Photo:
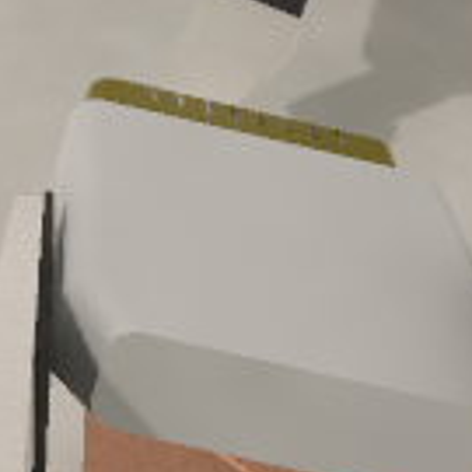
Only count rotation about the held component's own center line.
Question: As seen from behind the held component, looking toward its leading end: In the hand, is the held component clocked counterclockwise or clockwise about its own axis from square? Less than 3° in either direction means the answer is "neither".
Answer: Clockwise
